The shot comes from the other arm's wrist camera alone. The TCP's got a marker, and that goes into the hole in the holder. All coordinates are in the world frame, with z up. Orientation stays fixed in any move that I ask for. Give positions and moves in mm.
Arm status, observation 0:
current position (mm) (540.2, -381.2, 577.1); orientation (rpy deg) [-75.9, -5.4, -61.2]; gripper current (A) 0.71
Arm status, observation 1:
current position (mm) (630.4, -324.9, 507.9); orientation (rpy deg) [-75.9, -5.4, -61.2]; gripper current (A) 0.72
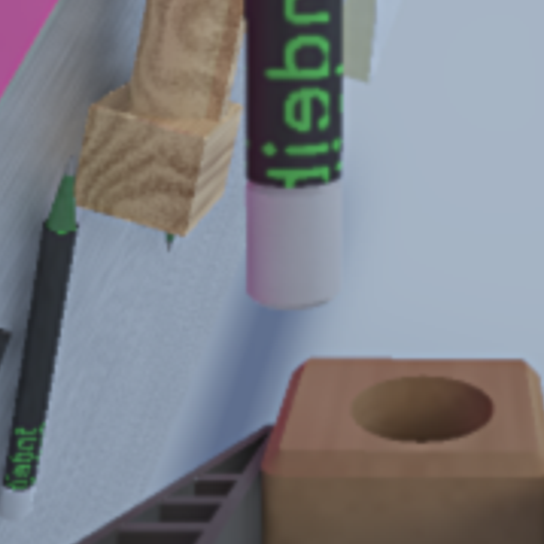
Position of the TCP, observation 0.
(540.2, -381.2, 577.1)
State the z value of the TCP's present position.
507.9 mm
